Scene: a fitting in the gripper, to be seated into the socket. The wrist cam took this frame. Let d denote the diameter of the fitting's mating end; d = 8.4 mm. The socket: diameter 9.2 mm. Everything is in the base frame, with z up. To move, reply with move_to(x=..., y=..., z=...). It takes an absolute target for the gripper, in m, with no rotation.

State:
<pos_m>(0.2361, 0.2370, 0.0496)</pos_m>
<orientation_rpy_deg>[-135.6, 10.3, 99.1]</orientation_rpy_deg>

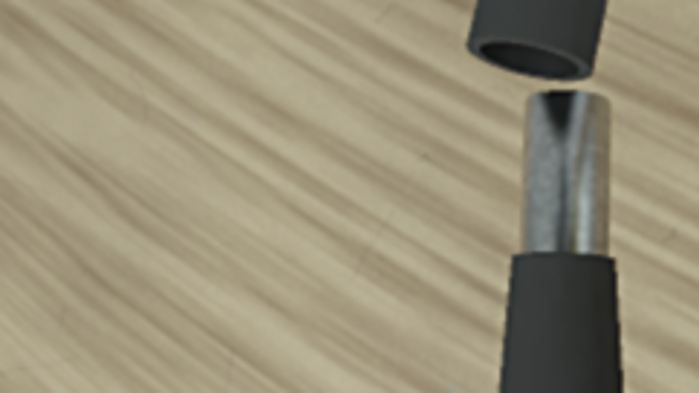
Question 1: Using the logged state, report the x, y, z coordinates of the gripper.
(0.2361, 0.2370, 0.0496)
